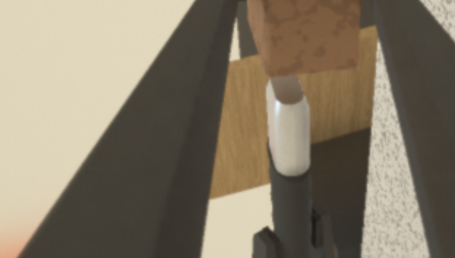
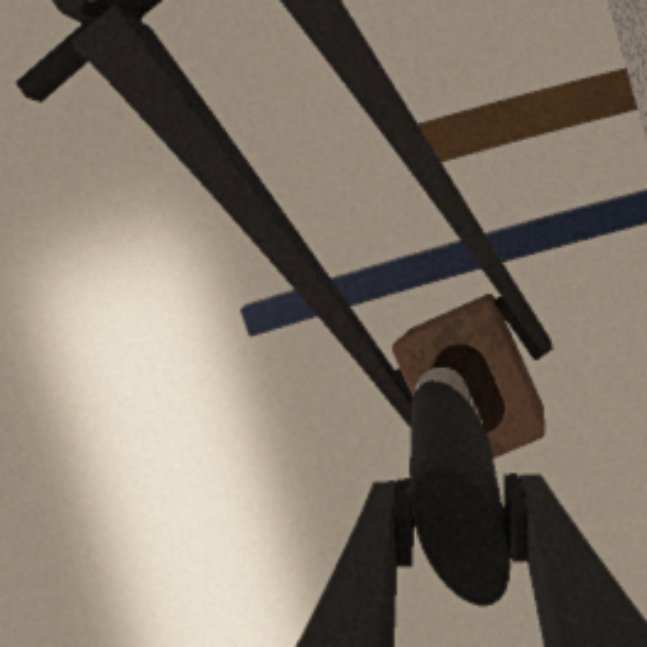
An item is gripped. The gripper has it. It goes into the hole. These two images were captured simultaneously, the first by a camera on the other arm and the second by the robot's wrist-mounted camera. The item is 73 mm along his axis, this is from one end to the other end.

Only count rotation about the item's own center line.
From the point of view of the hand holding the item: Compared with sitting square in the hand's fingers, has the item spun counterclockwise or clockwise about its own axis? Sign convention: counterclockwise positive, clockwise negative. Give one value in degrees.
21
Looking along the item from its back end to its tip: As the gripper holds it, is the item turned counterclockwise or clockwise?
counterclockwise
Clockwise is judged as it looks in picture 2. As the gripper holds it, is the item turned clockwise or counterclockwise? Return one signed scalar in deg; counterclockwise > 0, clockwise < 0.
21
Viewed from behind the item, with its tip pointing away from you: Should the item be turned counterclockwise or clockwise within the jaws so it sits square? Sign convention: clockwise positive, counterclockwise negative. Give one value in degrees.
21
